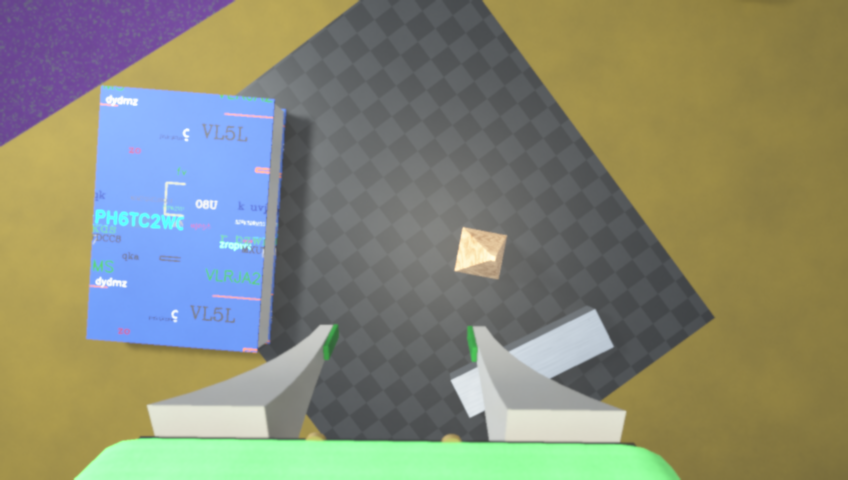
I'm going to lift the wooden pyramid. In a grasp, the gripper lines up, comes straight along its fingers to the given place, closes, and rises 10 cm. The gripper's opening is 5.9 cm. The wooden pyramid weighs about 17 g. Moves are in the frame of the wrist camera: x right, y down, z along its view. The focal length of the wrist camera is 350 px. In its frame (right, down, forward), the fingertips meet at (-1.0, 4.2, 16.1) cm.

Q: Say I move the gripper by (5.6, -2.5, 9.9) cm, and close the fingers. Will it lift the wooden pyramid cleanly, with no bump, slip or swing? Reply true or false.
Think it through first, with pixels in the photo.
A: Open fingertips: (446, 262) and (526, 263)
Their height above the table: 3.6 cm
Way in: clear.
The fingers overlap it by 1.0 cm from their tips.
Width at the pads: 1.4 cm
Once gripped, the pads press on it about 20° from head-on.
Weight: about 17 g
Center of mass: (483, 254)
The pads can hold that.
Answer: true

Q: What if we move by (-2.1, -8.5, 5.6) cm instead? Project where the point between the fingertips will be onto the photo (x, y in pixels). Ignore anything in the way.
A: (374, 171)

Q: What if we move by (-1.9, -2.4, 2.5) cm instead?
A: (369, 273)

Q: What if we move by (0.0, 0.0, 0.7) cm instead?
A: (404, 327)

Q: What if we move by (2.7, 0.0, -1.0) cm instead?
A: (464, 337)

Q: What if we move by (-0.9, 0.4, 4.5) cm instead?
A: (391, 318)

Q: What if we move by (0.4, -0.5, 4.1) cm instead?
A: (414, 303)

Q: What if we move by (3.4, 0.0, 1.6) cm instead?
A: (473, 323)

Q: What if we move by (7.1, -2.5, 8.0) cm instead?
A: (513, 264)
